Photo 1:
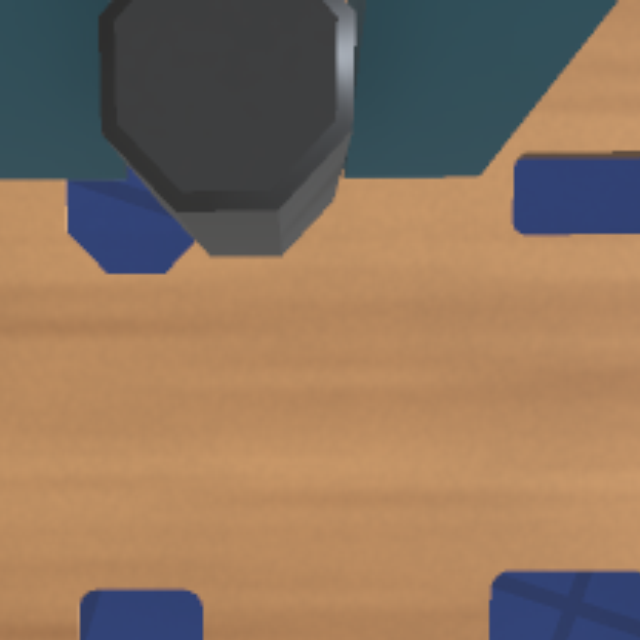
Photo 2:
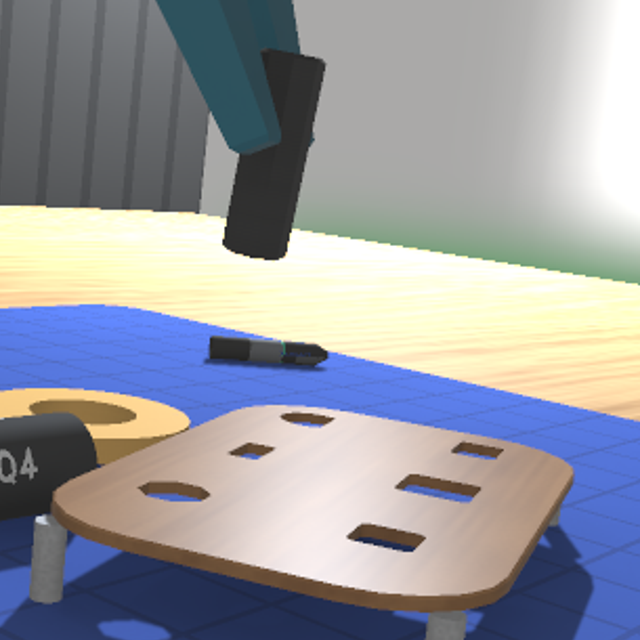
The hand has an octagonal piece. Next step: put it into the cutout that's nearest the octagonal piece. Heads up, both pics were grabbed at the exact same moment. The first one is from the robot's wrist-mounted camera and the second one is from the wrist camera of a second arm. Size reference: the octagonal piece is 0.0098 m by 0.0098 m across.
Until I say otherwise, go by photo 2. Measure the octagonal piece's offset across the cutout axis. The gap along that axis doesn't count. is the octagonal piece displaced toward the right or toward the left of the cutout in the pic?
toward the right
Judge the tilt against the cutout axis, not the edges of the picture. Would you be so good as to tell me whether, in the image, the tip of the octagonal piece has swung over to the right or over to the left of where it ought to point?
It has swung 5° over to the left.
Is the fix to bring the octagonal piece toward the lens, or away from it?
Toward the lens, 6 mm.
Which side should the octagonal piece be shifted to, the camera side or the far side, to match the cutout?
The camera side, 6 mm.
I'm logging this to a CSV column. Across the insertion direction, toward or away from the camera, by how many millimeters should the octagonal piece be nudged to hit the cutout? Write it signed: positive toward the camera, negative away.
6
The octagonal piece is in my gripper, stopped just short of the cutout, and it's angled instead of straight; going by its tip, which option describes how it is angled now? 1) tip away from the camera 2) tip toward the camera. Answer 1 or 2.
1
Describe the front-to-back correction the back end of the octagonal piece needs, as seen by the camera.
Leaning away from the camera
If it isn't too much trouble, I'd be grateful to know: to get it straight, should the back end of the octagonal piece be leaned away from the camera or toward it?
Away
